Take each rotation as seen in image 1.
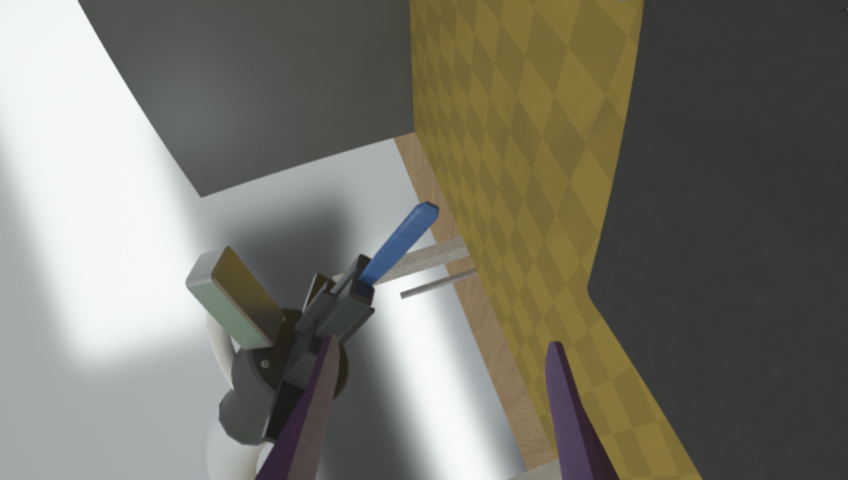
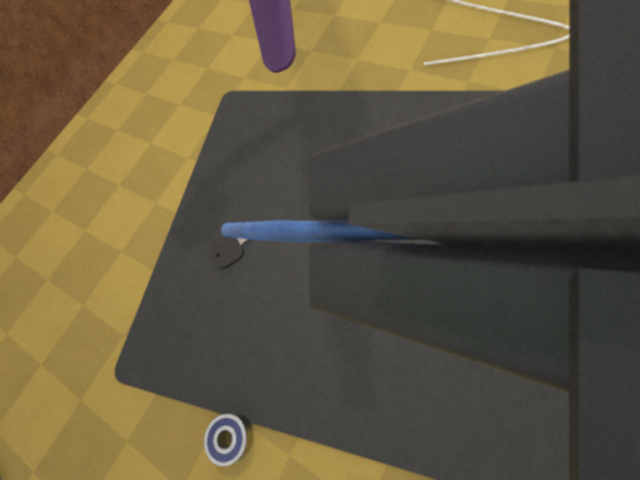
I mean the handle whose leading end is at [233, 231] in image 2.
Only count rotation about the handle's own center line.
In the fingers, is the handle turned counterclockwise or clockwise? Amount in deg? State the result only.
8° counterclockwise
